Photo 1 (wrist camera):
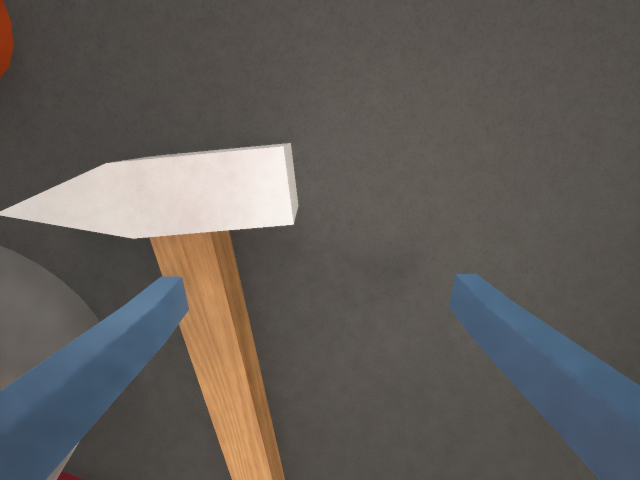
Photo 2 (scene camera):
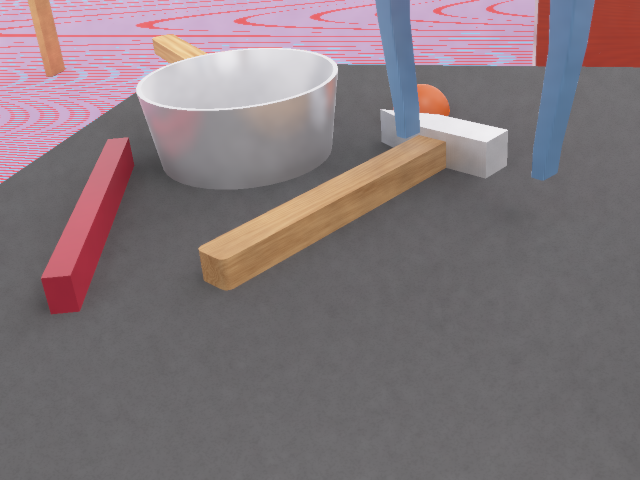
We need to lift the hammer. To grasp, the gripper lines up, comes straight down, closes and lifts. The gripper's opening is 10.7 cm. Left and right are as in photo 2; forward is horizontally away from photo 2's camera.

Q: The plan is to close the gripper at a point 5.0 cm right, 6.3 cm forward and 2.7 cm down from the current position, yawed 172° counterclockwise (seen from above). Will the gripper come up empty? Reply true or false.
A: true
